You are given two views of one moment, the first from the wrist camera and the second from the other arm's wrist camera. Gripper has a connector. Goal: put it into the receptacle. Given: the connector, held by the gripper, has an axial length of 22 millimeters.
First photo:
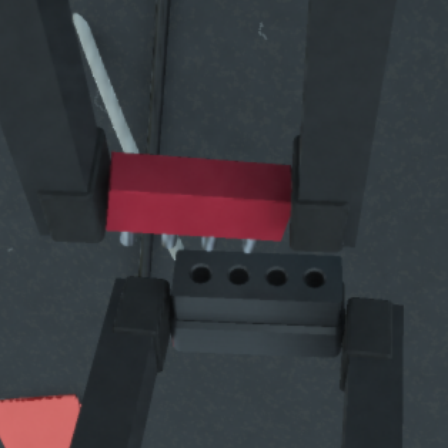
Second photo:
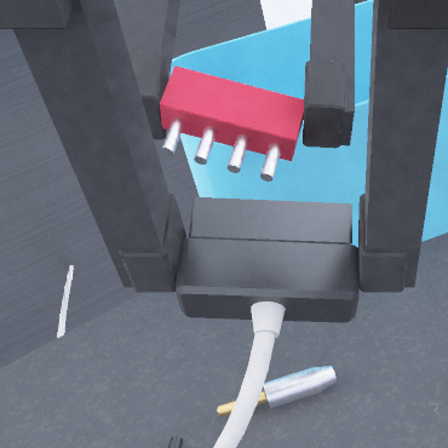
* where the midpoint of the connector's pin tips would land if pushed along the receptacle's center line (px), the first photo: (192, 275)
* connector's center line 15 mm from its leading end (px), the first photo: (198, 199)
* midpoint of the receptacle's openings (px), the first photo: (257, 275)
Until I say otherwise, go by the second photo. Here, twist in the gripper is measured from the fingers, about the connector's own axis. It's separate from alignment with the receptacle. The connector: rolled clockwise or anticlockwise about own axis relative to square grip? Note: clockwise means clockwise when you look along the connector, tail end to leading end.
anticlockwise
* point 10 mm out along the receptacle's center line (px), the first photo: (257, 250)
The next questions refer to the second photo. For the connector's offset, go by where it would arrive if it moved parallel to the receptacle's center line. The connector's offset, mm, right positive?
-13.8 mm
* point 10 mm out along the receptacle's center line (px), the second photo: (275, 177)
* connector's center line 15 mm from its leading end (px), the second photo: (233, 116)
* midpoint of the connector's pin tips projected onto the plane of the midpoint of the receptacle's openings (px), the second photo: (212, 210)
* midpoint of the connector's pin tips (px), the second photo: (217, 164)
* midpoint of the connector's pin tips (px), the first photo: (188, 243)
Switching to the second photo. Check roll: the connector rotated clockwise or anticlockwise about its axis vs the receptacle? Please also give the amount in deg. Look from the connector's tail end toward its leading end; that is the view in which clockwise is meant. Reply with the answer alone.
anticlockwise, 5.5°
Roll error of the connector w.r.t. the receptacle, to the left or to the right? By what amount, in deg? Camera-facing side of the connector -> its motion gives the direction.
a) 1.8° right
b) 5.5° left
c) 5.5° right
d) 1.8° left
c
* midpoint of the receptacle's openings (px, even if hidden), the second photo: (273, 214)
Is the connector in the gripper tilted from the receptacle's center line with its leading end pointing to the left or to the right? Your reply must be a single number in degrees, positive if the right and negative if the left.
-10.5
